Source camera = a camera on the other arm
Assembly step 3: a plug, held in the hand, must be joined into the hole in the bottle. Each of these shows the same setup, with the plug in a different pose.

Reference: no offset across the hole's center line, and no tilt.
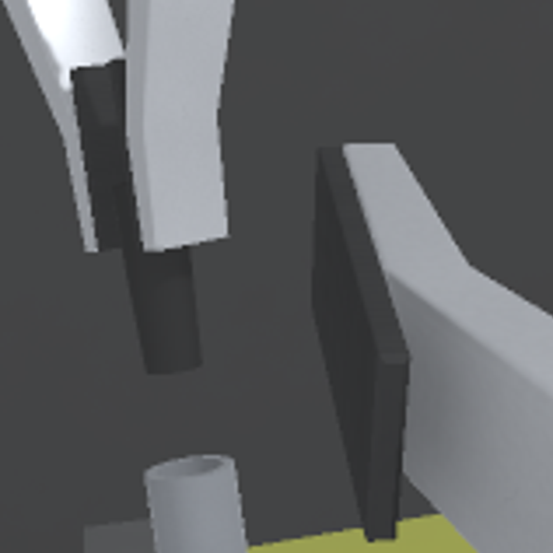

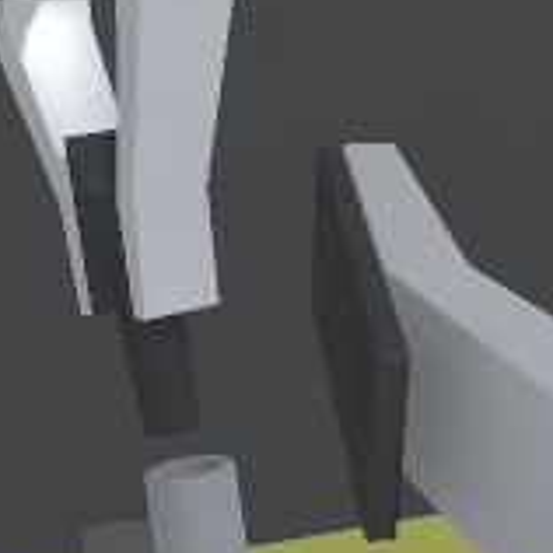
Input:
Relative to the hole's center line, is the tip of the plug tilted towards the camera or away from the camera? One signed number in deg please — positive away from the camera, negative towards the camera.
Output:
-4
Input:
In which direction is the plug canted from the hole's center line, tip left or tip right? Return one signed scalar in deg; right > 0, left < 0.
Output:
3
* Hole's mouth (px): (189, 467)
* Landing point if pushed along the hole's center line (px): (179, 467)
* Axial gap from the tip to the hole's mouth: 0.007 m

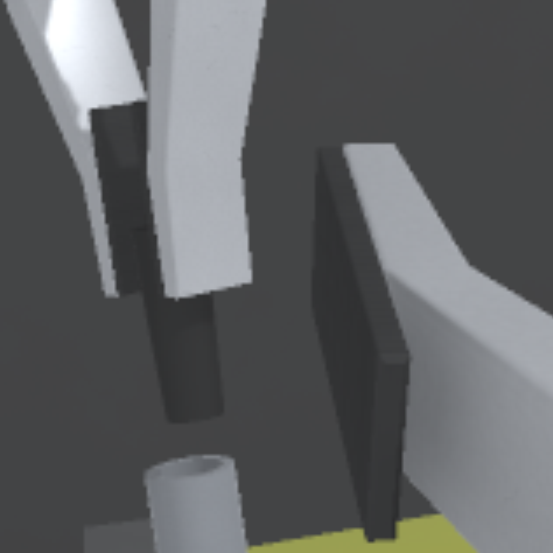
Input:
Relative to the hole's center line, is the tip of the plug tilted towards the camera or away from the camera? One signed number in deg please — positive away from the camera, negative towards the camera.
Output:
0
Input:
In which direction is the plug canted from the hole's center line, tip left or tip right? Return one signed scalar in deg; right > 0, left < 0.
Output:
0
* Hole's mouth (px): (189, 467)
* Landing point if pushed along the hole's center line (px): (204, 475)
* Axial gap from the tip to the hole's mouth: 0.011 m

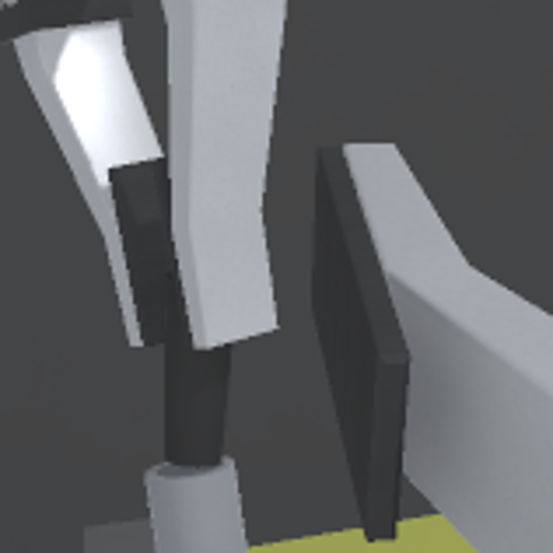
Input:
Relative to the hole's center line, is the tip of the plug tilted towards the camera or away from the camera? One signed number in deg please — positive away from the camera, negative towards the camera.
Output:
5
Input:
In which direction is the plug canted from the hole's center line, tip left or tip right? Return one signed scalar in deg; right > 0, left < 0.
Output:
-11
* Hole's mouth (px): (189, 467)
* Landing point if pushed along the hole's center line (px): (194, 465)
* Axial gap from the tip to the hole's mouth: 0.001 m

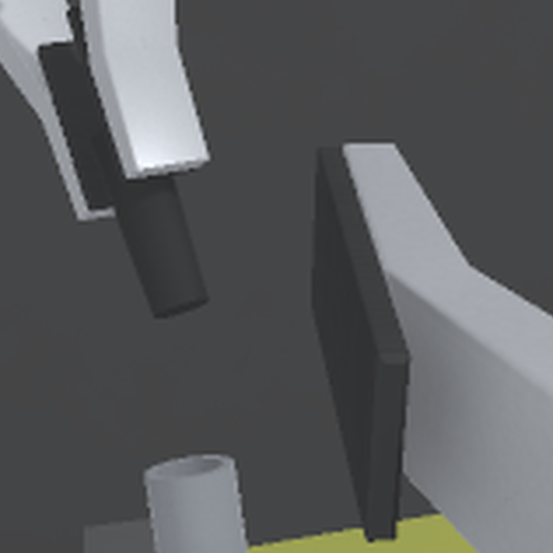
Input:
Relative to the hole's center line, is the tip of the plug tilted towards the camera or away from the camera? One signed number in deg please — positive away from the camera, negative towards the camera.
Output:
-17
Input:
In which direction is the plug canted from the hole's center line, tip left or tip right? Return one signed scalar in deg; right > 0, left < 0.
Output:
10
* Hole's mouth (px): (189, 467)
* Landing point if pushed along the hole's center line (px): (205, 469)
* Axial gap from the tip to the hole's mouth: 0.031 m

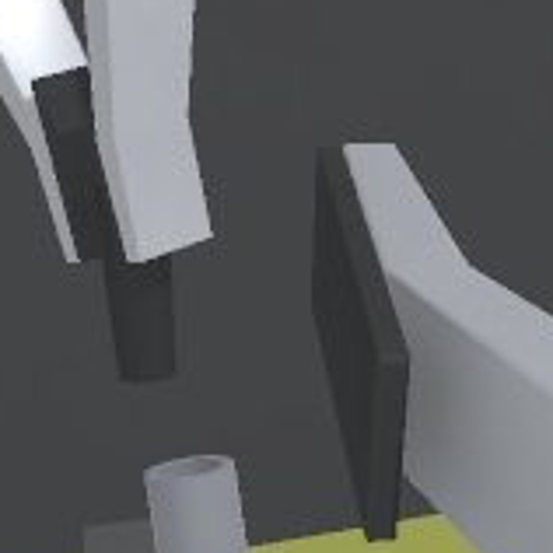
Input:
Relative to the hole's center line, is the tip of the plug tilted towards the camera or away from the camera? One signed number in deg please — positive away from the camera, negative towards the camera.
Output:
5
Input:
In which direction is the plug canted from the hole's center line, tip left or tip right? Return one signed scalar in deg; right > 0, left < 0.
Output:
-3
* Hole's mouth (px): (189, 467)
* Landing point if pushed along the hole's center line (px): (163, 475)
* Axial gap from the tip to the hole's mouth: 0.020 m

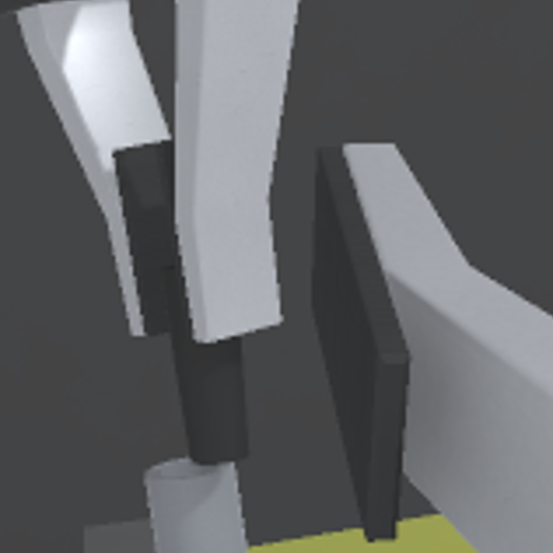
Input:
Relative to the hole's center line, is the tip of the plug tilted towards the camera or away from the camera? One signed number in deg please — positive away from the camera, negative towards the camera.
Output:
-1
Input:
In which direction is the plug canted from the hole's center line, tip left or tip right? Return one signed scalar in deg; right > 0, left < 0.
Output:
-2
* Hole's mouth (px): (189, 467)
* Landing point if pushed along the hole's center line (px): (222, 477)
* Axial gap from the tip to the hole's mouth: 0.004 m

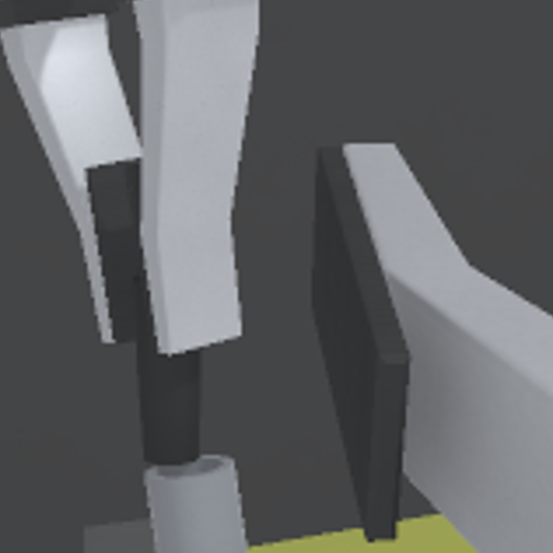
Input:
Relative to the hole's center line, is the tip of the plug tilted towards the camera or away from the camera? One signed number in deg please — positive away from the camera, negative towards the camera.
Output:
5
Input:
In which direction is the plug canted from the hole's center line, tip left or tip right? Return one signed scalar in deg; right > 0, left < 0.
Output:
-7
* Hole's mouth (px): (189, 467)
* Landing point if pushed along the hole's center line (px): (172, 461)
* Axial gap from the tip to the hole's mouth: 0.001 m
